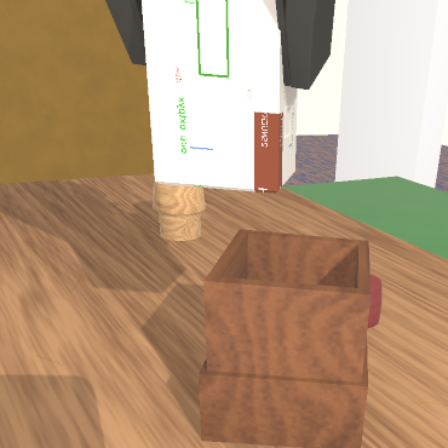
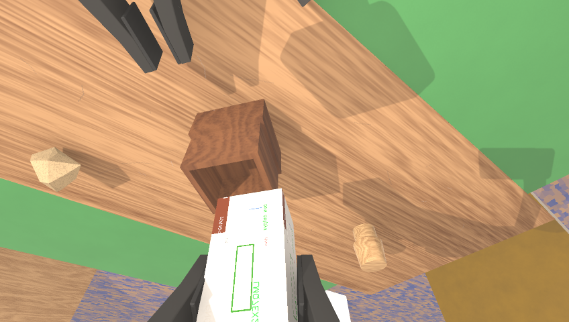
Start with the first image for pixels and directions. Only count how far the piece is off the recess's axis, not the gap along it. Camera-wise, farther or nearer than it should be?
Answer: Nearer
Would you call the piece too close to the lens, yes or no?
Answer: Yes
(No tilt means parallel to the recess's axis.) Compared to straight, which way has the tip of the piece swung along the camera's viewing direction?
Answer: Toward the camera
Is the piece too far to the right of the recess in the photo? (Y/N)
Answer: N
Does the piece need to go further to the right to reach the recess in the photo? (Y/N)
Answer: Y
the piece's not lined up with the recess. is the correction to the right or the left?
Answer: to the right
